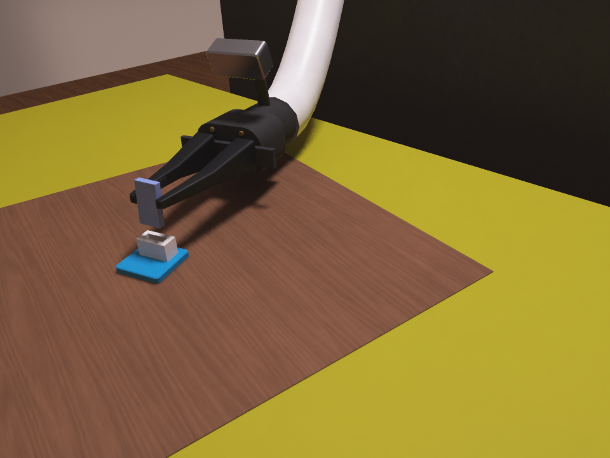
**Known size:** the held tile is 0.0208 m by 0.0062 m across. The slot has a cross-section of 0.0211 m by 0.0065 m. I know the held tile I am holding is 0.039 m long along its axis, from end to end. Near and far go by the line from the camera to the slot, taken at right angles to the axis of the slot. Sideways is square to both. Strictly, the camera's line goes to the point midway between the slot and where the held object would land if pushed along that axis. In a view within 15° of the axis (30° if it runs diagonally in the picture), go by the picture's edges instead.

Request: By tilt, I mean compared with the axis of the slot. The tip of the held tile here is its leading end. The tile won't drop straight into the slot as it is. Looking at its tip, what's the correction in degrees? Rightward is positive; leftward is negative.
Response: +5°
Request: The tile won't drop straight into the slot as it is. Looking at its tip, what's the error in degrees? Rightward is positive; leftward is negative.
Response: -5°
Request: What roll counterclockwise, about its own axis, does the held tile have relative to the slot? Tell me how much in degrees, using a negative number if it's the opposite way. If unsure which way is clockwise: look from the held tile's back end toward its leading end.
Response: 0
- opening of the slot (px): [155, 237]
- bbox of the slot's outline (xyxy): [143, 233, 167, 241]
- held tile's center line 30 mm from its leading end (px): [148, 191]
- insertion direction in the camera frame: [0.03, 0.85, 0.53]
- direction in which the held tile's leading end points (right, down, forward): [-0.03, 0.89, 0.46]
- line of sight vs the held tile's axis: 64 degrees
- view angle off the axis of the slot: 59 degrees
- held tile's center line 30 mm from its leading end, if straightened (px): [144, 192]
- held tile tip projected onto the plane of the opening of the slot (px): [155, 238]
